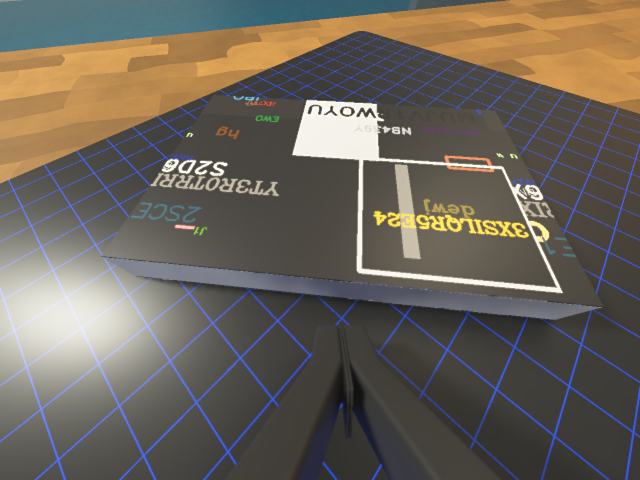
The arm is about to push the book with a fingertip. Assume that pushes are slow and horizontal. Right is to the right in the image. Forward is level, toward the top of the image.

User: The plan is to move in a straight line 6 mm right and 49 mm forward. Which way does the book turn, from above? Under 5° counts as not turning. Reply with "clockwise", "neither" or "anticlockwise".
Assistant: neither

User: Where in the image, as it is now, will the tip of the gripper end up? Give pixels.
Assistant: (347, 236)
